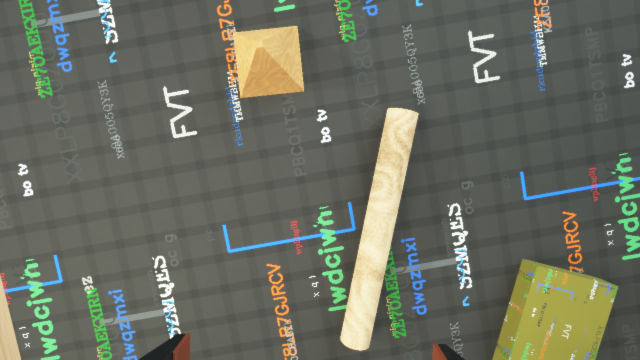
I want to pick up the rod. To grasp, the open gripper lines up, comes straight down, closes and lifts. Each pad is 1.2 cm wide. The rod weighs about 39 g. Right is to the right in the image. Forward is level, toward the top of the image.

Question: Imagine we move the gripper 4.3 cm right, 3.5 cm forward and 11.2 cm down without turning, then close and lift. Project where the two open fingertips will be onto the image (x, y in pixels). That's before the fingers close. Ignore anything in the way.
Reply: (306, 216) and (441, 222)

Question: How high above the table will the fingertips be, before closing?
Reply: 0.7 cm

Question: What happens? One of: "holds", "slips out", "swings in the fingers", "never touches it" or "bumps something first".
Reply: holds
